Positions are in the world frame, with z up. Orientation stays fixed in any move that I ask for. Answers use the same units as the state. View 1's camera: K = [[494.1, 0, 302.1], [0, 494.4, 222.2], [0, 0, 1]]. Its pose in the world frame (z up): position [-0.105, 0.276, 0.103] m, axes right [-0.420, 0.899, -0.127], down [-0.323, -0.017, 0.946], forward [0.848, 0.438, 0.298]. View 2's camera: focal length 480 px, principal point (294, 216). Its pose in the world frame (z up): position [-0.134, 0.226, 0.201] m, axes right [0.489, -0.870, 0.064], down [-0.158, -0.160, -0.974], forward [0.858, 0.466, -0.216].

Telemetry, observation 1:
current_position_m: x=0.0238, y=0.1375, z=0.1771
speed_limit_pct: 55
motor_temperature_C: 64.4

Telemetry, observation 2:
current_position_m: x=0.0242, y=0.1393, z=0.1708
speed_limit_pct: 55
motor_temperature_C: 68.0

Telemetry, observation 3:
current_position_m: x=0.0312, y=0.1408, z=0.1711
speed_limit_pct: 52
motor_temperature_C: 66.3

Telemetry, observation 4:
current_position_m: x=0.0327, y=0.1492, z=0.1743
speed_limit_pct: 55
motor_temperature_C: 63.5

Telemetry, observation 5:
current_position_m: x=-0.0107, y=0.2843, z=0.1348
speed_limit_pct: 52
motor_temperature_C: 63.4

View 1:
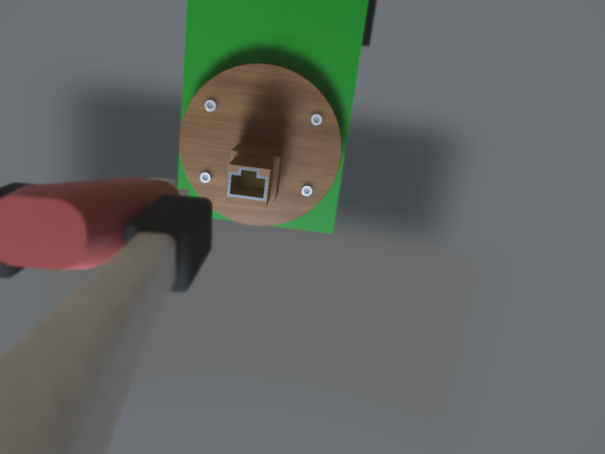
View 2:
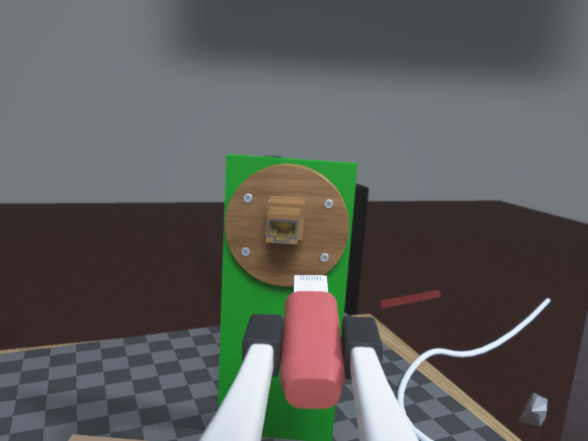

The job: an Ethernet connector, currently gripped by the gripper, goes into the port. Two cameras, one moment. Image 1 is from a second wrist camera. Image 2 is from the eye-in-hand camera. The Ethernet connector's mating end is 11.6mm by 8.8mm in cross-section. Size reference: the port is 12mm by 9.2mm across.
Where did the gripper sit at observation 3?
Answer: x=0.0312, y=0.1408, z=0.1711

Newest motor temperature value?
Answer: 63.4 C

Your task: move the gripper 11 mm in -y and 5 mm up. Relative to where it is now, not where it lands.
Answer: x=0.0000, y=-0.0110, z=0.0050

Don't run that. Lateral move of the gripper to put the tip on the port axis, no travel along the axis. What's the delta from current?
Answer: x=-0.0064, y=0.0127, z=0.0065
